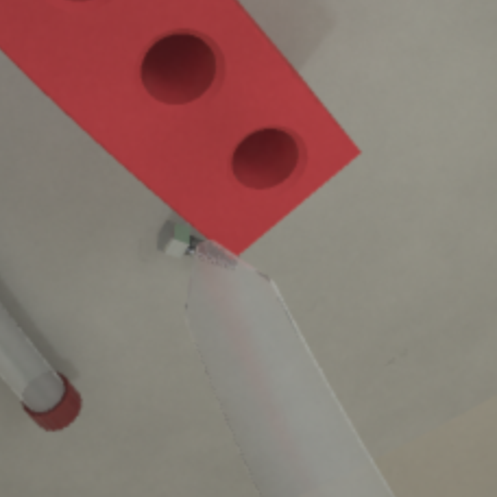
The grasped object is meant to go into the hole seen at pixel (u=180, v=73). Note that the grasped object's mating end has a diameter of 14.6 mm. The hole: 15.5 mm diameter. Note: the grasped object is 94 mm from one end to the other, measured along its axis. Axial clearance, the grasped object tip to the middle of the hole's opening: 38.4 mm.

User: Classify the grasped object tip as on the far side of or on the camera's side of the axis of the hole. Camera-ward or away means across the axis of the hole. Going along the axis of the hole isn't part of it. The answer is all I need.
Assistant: far side
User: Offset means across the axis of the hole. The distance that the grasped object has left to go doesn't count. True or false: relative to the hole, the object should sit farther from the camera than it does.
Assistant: False
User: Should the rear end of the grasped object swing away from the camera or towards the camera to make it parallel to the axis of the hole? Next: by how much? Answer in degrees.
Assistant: 5° towards
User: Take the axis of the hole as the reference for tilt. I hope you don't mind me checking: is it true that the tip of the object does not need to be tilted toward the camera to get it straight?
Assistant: Yes
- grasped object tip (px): (206, 248)
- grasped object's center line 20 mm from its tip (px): (246, 339)
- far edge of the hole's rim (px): (192, 105)
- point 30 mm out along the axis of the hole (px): (214, 149)
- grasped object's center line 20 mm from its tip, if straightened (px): (241, 332)
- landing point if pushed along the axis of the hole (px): (163, 134)
